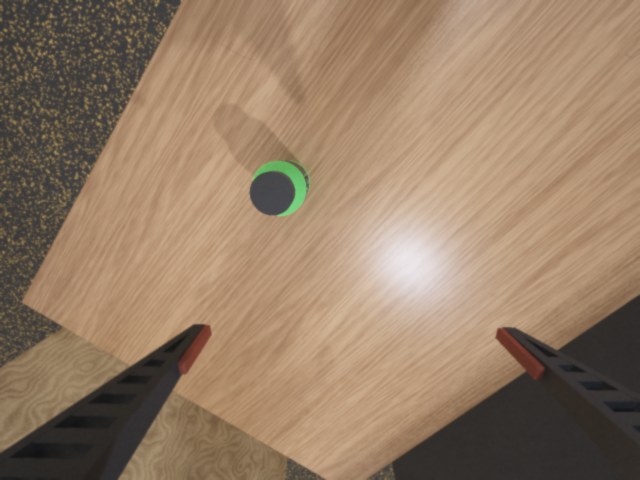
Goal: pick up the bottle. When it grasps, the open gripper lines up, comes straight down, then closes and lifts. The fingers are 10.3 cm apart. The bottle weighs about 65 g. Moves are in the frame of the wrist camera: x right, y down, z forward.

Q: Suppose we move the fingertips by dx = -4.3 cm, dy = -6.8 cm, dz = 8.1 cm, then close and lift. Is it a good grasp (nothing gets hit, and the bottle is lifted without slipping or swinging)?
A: Yes.

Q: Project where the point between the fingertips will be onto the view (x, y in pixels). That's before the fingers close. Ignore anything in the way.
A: (274, 189)

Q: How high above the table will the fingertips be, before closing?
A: 7.1 cm

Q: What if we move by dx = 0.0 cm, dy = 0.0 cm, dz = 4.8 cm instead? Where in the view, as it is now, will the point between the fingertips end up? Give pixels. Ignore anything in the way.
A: (340, 299)

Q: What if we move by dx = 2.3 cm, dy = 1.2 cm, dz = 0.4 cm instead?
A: (410, 358)
